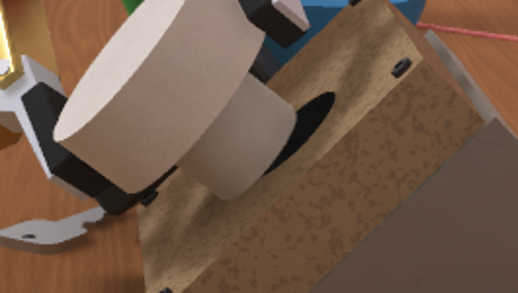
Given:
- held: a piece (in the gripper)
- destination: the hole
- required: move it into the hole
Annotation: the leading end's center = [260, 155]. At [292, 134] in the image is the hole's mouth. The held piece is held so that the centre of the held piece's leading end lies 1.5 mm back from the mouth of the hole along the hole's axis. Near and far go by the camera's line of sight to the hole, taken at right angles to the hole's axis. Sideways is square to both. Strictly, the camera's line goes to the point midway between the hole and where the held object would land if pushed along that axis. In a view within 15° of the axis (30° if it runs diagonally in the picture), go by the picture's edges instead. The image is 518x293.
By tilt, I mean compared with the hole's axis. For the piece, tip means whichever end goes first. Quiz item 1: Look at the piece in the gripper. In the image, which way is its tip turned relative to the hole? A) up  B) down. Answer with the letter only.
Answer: A

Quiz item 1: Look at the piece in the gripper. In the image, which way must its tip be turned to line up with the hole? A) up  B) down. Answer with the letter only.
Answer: B

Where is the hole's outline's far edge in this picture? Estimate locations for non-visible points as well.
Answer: [281, 125]

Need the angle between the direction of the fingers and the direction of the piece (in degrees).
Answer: 61°

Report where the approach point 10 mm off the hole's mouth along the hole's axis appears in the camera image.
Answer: [262, 106]

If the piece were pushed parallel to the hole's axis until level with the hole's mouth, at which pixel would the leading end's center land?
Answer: [264, 159]
